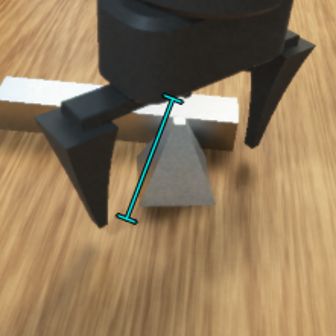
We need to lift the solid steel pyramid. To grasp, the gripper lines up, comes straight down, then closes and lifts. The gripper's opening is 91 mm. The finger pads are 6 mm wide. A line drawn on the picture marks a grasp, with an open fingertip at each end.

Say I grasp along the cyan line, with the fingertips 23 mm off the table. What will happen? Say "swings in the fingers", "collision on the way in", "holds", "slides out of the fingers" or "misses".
slides out of the fingers
